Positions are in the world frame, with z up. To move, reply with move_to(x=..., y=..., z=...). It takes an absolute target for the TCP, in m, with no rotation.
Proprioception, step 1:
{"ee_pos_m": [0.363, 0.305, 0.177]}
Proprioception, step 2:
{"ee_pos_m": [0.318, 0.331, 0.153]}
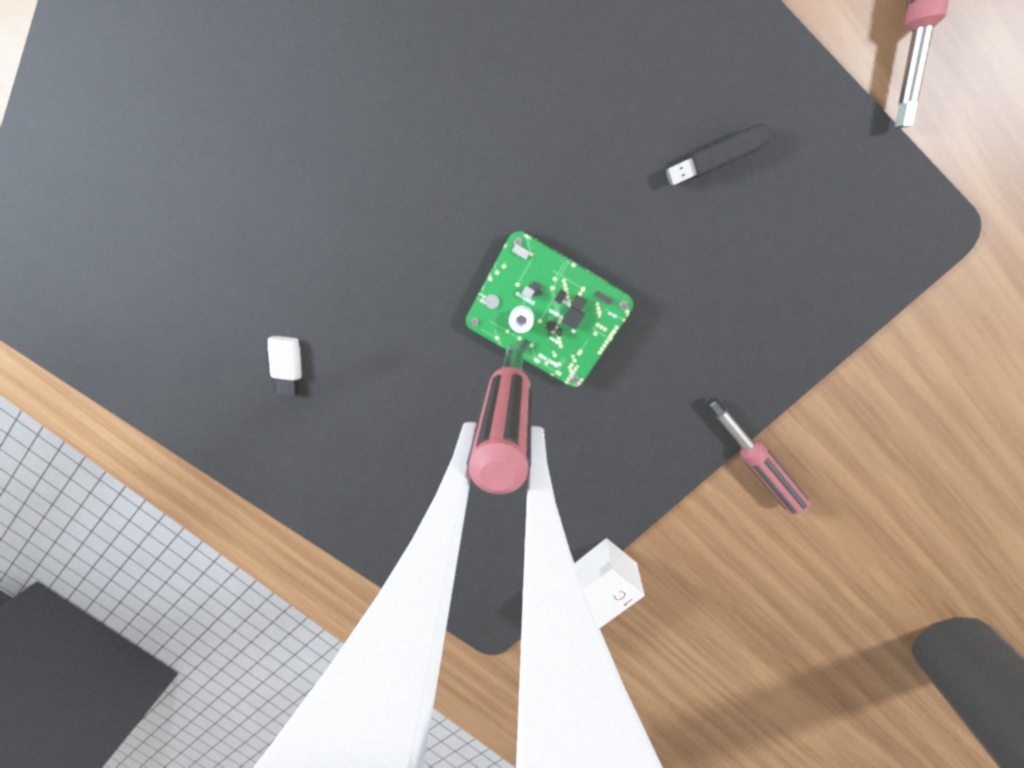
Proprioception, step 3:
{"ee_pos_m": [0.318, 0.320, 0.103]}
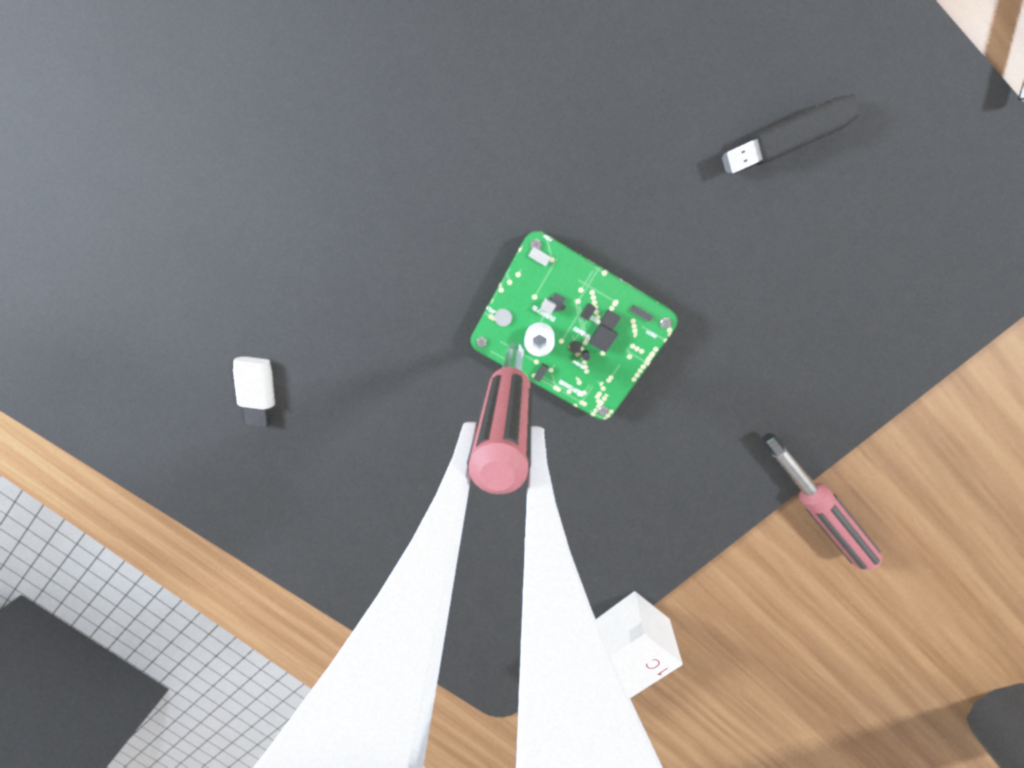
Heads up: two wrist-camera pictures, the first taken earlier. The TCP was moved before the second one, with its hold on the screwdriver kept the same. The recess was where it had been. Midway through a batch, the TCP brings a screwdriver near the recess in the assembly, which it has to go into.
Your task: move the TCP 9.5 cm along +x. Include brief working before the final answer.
Now at [0.318, 0.320, 0.103]
Move by [0.095, 0.000, 0.000]
x: 0.318 + 0.095 = 0.413
y: 0.320 + 0.000 = 0.320
z: 0.103 + 0.000 = 0.103
Answer: move_to(x=0.413, y=0.320, z=0.103)

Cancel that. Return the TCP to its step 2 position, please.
move_to(x=0.318, y=0.331, z=0.153)
